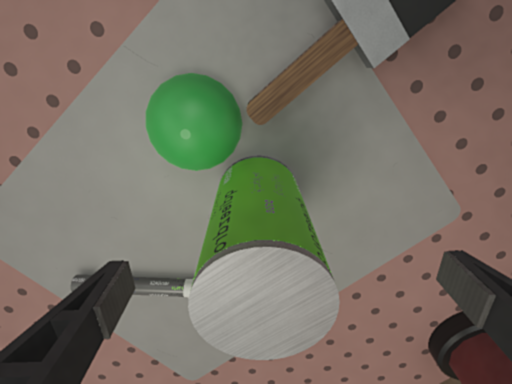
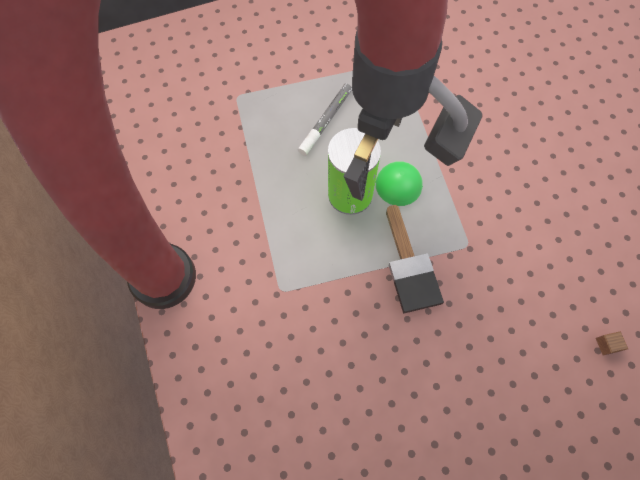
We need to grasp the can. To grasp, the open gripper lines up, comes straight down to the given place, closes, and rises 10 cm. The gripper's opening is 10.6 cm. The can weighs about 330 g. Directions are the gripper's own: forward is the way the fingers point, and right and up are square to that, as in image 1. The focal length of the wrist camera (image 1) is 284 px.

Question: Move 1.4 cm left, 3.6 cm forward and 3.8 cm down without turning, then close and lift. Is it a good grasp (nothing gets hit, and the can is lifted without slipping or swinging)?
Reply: Yes.

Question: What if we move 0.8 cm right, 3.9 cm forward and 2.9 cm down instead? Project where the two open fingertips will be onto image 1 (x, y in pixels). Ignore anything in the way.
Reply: (188, 267) and (395, 261)

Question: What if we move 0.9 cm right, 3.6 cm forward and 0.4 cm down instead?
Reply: (184, 229) and (410, 222)

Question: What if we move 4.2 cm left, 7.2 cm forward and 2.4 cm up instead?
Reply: (96, 151) and (292, 145)

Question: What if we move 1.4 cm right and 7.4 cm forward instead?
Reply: (205, 188) and (387, 182)
